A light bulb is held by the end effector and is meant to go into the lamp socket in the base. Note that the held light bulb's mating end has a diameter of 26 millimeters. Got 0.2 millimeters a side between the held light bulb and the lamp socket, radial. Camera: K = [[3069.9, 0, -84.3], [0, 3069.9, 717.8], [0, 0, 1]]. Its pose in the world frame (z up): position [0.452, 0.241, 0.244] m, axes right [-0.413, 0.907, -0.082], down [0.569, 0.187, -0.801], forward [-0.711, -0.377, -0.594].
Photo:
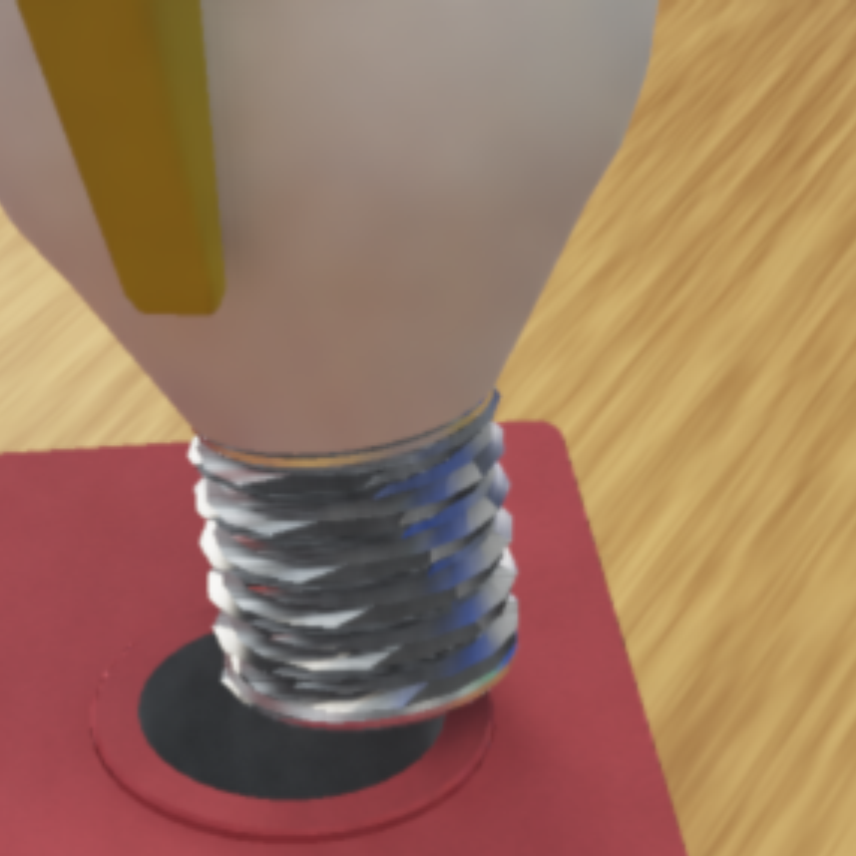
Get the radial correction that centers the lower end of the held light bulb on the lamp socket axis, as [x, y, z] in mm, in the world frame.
[4.2, -5.9, 0.0]
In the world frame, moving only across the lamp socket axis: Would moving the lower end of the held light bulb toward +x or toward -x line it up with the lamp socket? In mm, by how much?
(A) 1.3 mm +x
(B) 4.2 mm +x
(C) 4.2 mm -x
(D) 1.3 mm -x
B
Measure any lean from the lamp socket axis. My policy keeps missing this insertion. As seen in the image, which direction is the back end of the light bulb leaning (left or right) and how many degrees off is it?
Left, 6 degrees
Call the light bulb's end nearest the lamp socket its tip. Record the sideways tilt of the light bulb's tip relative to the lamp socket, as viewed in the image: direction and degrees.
Right, 6°
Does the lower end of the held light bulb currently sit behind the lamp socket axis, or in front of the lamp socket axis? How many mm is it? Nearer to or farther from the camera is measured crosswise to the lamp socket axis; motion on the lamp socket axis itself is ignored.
2.1 mm behind
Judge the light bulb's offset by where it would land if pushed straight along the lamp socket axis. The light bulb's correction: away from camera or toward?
Toward the camera.
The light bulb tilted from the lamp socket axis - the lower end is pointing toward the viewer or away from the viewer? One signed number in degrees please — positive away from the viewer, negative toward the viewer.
-7
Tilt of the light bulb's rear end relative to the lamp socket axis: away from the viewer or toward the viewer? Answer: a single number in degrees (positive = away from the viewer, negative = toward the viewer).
7
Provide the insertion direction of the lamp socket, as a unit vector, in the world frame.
[0.00, 0.00, -1.00]
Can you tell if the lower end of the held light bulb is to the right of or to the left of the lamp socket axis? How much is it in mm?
6.9 mm right
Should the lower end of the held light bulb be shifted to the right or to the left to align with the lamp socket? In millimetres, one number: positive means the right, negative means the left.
-6.9
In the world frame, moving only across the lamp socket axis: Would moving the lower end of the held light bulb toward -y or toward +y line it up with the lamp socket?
-y
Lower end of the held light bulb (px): (372, 662)
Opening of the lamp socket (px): (290, 705)
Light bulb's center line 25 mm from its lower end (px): (340, 396)
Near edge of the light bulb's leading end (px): (371, 730)
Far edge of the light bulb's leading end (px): (372, 599)
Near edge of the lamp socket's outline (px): (289, 800)
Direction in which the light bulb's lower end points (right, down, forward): [0.17, 0.86, 0.47]
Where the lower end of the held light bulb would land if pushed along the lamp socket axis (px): (371, 691)
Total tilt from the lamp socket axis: 10°
